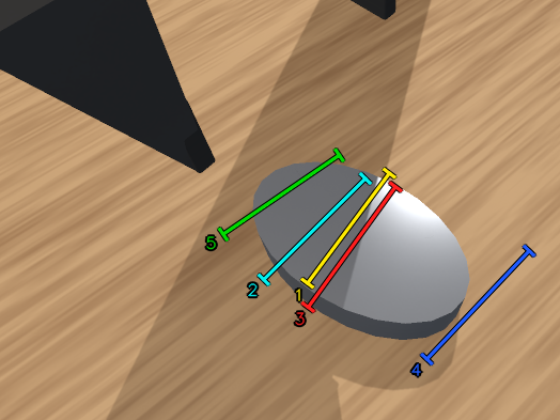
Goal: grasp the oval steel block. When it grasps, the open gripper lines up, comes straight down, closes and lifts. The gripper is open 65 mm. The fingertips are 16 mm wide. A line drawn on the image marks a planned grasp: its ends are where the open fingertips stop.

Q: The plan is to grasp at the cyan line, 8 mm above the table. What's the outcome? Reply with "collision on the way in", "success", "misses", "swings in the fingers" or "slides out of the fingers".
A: success
